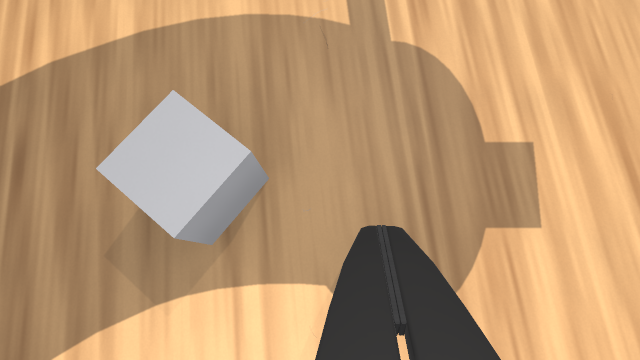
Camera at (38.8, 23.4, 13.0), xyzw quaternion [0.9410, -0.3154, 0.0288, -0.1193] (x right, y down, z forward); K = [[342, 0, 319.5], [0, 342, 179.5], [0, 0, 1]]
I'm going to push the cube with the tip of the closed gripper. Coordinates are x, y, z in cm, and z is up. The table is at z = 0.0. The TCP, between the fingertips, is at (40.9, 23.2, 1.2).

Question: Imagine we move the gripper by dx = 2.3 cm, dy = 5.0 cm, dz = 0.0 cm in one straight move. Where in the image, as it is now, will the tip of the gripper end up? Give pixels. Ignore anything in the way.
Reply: (344, 87)

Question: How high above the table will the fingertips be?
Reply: 1.2 cm

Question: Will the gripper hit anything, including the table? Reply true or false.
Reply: false
